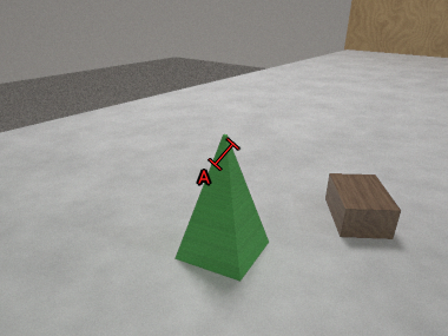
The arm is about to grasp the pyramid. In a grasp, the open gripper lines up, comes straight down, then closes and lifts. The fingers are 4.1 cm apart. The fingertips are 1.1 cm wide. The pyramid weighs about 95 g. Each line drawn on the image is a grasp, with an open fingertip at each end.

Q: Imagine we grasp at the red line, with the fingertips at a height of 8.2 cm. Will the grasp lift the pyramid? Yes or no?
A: Yes
